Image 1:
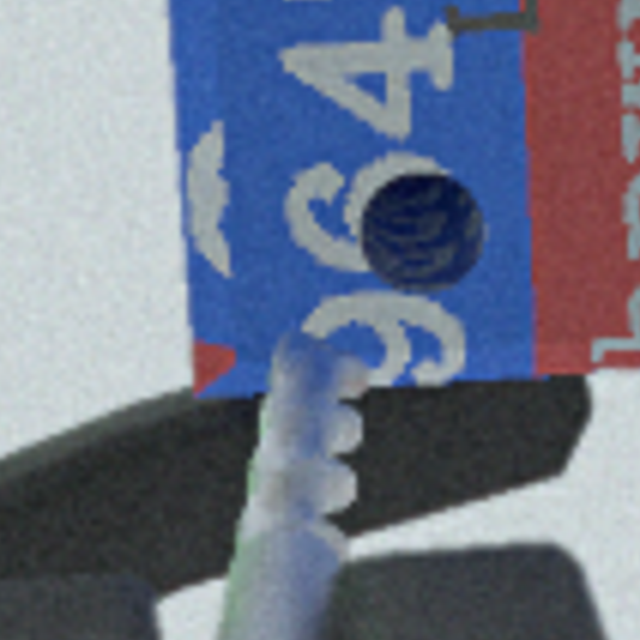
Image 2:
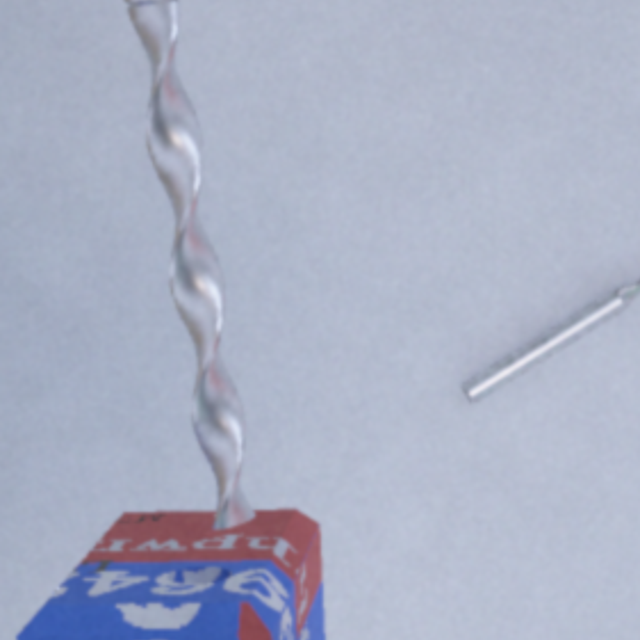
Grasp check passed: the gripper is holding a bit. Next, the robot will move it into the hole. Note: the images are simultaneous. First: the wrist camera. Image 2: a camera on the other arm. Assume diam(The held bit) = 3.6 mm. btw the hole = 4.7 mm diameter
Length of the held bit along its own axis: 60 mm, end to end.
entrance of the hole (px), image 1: (422, 232)
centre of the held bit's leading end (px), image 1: (321, 364)
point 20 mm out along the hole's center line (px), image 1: (455, 383)
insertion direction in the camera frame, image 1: [-0.08, -0.35, 0.93]
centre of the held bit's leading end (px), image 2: (234, 522)
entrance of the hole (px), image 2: (199, 575)
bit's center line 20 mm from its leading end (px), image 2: (187, 222)
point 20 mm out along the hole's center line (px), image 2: (180, 288)
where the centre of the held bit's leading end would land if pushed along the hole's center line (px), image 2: (238, 590)
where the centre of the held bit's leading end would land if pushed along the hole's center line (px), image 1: (316, 329)
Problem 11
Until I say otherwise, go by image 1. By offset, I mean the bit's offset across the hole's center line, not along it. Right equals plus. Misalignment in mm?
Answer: -4 mm
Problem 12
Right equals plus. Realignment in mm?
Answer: 4 mm
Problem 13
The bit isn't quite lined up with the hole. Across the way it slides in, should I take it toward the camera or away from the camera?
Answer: toward
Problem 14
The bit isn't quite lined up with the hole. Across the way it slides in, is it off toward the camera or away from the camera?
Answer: away
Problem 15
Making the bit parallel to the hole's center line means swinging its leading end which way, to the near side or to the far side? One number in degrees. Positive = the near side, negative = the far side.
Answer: 5
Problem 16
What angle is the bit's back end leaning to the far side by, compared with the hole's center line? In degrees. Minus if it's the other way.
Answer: -5
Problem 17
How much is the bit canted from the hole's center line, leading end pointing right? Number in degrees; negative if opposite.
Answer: 3
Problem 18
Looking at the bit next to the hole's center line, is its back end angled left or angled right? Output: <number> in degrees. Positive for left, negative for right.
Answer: 3
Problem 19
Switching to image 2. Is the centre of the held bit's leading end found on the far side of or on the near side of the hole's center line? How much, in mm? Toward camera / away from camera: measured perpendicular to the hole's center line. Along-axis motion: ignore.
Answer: near side, 5 mm
